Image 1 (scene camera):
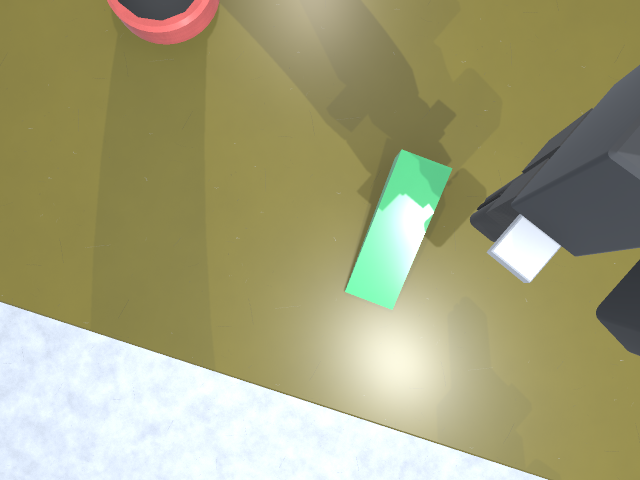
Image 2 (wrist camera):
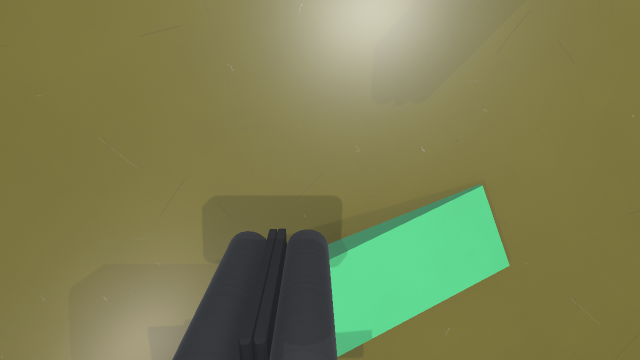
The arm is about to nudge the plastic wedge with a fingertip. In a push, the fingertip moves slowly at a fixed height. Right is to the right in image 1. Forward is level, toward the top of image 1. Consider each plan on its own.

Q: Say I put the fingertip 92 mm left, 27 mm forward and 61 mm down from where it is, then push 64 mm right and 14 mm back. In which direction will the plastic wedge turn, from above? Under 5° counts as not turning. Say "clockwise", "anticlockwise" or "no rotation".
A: clockwise

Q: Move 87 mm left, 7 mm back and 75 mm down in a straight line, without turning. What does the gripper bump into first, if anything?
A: The plastic wedge

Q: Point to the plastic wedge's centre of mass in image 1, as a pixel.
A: (402, 214)

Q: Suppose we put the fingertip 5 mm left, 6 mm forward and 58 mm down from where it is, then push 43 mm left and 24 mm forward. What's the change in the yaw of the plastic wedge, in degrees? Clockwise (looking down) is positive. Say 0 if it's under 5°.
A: -35

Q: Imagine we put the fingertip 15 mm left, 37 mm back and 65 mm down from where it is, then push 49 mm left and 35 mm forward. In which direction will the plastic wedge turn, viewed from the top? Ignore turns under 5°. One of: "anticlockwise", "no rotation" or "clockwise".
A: clockwise

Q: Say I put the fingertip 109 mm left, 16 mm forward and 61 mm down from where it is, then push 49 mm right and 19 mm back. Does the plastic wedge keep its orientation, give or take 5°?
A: No

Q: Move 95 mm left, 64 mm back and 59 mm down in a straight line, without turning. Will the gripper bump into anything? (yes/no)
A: no

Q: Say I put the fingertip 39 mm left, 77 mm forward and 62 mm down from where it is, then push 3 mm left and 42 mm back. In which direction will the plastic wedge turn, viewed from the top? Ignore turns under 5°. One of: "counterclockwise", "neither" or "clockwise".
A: neither

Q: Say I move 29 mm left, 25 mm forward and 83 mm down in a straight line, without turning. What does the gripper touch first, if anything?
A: The plastic wedge

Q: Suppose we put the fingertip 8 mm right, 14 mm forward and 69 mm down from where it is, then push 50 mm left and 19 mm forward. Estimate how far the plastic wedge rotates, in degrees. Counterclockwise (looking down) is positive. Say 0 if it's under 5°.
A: 34
